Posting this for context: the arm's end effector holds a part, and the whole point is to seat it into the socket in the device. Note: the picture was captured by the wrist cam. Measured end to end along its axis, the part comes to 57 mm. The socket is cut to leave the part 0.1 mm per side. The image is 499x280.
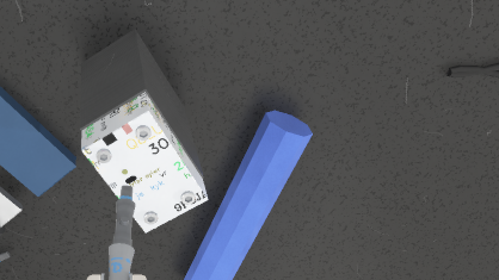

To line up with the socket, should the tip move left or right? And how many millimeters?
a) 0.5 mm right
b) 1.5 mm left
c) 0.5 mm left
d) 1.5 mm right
d
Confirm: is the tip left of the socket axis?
yes
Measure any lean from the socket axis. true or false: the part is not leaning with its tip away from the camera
true
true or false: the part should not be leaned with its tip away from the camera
false
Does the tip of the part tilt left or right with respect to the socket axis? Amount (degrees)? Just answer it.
right, 6°
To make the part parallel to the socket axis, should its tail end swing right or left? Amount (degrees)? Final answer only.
right, 6°
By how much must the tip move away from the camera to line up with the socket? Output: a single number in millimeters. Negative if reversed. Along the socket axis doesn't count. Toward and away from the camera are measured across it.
+3.5
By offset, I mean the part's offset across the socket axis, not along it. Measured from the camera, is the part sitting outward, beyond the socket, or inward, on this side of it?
Inward
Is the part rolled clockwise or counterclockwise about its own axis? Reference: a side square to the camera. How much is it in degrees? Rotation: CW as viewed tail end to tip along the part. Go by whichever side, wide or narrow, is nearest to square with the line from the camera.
Hard to tell from this view: somewhere between 22° clockwise and 7° counterclockwise. A closer look or another angle would help.
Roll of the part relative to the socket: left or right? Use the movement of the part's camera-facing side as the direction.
right
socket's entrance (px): (130, 179)
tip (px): (127, 187)
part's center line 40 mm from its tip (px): (119, 269)
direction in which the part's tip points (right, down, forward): [0.05, -0.65, 0.76]
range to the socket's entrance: 21.9 cm
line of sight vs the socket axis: 32°
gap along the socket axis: 10.7 mm
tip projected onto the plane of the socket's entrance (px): (125, 171)
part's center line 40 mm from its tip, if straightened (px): (133, 263)
